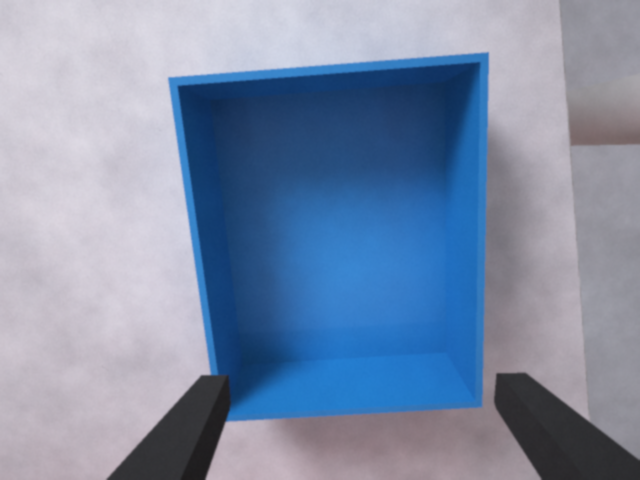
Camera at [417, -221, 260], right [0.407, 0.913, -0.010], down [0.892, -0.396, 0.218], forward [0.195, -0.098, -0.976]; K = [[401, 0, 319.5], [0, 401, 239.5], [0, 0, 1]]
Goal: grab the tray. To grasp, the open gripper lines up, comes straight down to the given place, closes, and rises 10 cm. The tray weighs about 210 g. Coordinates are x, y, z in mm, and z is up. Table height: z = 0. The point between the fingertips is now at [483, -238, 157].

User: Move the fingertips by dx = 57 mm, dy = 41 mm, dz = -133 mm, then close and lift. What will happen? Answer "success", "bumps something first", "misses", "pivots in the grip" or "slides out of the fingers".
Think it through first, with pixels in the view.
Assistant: Open fingertips: [377, 317] and [498, 316]
Their height above the table: 25 mm
Way in: clear.
The fingers overlap it by 34 mm from their tips.
Width at the pads: 3 mm
Once gripped, the pads press on it head-on.
Weight: about 210 g
Center of mass: [336, 240], 90 mm horizontally from the middle of where it's gripped
The pads can hold that.
Answer: success

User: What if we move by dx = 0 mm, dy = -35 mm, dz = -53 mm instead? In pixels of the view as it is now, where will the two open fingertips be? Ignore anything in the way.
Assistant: [185, 346] and [363, 344]

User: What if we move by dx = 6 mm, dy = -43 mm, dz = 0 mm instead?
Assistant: [110, 456] and [362, 455]

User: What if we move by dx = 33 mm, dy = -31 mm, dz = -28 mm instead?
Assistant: [213, 447] and [413, 446]

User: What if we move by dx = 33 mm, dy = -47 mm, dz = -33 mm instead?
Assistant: [179, 451] and [371, 450]

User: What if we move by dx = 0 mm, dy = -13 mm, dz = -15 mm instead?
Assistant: [206, 376] and [438, 374]

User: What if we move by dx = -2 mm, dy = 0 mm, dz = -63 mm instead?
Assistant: [260, 302] and [433, 300]

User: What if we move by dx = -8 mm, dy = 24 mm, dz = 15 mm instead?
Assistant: [286, 362] and [604, 359]

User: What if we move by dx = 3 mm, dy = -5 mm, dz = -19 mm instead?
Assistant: [233, 369] and [459, 367]
